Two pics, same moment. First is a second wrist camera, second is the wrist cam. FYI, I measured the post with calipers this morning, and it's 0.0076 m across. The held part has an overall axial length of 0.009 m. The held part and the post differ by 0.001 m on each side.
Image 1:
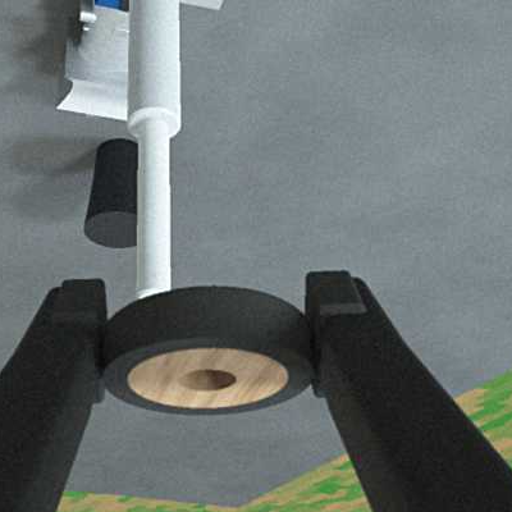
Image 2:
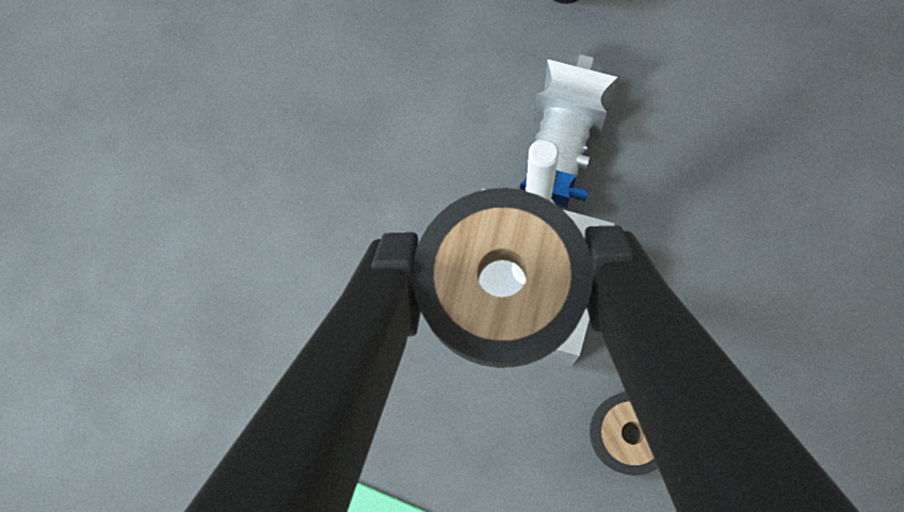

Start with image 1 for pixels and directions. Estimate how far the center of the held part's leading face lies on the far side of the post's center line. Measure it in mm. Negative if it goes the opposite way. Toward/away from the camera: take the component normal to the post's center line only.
-40.4

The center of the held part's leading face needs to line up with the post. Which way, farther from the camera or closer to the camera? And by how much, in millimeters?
40.4 mm farther
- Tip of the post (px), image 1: x=153, y=299
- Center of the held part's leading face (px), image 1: x=206, y=331
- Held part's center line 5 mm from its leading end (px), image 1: x=206, y=358
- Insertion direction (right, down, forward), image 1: [0.01, -0.89, 0.45]
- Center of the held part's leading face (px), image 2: x=502, y=283
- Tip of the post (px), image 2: x=544, y=152
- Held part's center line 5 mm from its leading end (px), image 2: x=502, y=277
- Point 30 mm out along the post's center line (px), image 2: x=551, y=96
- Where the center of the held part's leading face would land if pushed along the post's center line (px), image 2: x=502, y=308
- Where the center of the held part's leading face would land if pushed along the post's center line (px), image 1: x=202, y=198
